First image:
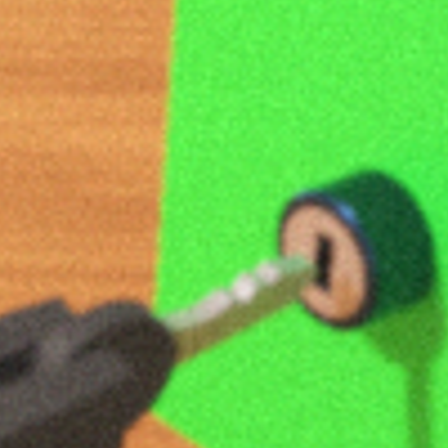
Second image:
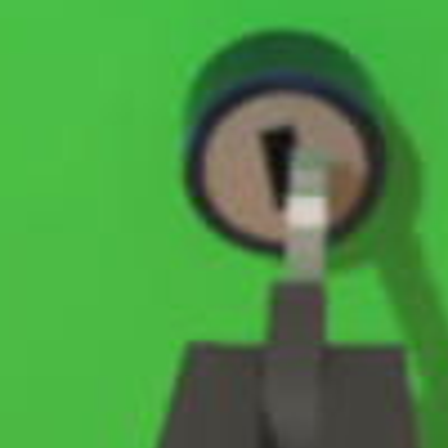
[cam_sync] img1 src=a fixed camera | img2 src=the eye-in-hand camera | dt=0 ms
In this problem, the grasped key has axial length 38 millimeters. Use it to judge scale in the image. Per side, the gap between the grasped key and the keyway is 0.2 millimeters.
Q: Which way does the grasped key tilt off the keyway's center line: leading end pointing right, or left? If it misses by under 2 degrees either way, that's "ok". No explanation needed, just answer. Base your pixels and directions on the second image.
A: right

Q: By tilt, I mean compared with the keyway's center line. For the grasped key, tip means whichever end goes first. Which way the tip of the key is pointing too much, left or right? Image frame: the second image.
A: It points too much to the right.

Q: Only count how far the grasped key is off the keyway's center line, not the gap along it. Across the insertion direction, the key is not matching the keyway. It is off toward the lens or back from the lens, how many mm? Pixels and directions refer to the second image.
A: Toward the lens, 3 mm.

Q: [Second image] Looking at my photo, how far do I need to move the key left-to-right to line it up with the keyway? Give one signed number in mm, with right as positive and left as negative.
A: -2 mm

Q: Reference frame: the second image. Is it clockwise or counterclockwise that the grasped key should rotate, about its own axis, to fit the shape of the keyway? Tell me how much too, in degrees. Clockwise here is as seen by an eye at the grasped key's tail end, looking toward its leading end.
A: 9.5 degrees counterclockwise

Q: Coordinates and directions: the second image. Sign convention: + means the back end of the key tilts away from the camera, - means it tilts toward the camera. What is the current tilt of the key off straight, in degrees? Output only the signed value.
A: +13.8

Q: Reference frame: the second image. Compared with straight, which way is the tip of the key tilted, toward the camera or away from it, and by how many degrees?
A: Toward the camera, 13.8°
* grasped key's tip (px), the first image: (307, 265)
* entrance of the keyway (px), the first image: (323, 262)
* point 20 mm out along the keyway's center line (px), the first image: (190, 316)
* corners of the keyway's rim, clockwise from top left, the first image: (316, 228), (335, 240), (330, 297), (311, 285)
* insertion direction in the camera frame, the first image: [0.83, -0.28, 0.47]
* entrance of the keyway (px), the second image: (284, 168)
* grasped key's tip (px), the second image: (310, 158)
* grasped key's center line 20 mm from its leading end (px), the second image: (301, 332)
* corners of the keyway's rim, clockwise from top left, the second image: (257, 130), (294, 123), (311, 205), (275, 212)
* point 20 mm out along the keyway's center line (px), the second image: (290, 283)
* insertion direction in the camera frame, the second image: [-0.03, -0.39, 0.92]
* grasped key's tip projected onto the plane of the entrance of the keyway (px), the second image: (308, 133)
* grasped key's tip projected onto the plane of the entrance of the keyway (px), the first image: (340, 252)

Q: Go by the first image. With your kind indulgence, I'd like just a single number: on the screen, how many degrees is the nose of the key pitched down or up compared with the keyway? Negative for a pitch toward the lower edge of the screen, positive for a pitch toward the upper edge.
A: +5.7°

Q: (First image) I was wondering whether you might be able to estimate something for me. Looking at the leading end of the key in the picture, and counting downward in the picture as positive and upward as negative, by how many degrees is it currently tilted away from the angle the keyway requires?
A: -5.7°
